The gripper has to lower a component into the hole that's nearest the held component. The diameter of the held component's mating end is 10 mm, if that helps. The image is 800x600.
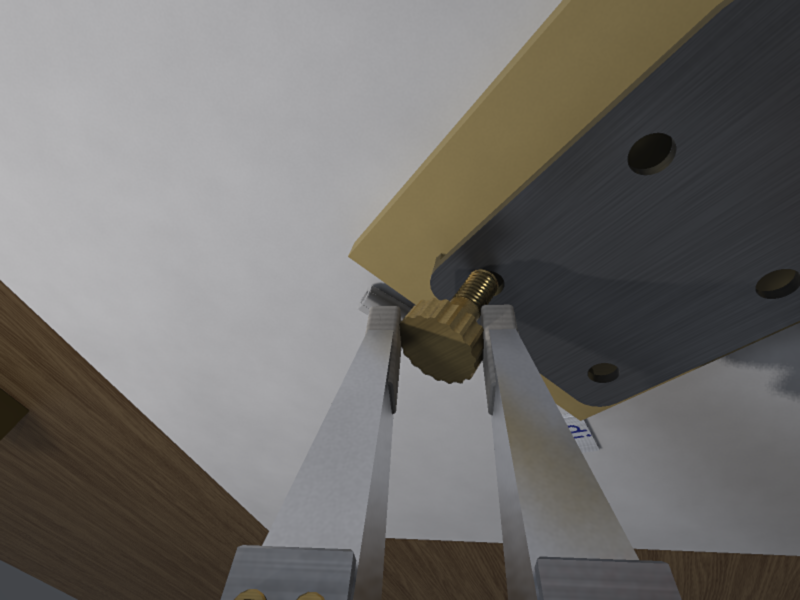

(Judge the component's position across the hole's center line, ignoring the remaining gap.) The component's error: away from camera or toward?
Toward the camera.

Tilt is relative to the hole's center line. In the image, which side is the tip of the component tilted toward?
Right

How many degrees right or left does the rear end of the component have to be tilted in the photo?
21° right.

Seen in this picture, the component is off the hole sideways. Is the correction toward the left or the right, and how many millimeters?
Toward the right, 1 mm

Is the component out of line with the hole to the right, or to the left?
left
